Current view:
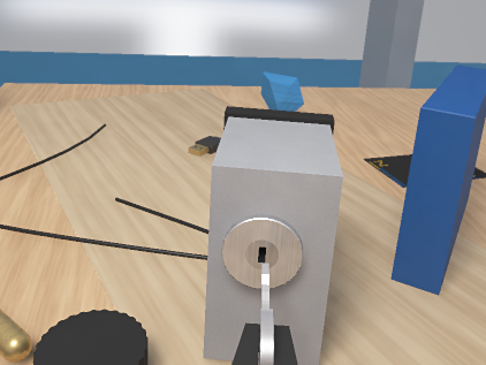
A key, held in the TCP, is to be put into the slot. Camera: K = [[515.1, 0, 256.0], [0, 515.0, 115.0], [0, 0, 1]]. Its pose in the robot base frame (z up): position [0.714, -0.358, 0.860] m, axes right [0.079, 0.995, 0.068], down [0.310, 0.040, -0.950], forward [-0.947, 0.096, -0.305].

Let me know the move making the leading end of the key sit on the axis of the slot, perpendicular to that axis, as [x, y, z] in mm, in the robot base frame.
[-0.2, -1.4, -0.3]
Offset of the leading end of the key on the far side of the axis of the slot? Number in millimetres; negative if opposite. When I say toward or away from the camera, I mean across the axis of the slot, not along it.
-0.2
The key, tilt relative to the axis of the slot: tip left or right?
Left
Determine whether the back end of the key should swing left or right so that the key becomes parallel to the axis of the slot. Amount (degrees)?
Left, 2 degrees
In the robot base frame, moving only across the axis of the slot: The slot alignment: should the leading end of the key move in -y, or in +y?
-y
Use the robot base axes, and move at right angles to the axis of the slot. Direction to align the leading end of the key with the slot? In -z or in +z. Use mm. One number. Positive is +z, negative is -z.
-0.3
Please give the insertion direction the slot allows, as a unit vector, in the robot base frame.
[-0.99, 0.13, 0.00]
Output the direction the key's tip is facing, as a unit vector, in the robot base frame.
[-1.00, 0.09, 0.04]
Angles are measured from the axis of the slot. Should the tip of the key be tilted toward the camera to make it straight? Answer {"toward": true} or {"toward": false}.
{"toward": false}
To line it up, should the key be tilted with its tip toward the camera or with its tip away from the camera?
Tilt it 2° with its tip away from the camera.
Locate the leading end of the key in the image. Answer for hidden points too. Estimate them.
(265, 265)
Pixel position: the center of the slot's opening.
(262, 254)
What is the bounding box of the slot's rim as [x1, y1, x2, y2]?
[257, 246, 266, 263]
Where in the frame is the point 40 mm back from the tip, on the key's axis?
(265, 353)
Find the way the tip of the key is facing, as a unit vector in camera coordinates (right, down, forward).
[0.01, -0.34, 0.94]
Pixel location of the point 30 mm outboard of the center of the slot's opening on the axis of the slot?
(257, 308)
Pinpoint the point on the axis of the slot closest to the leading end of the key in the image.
(261, 265)
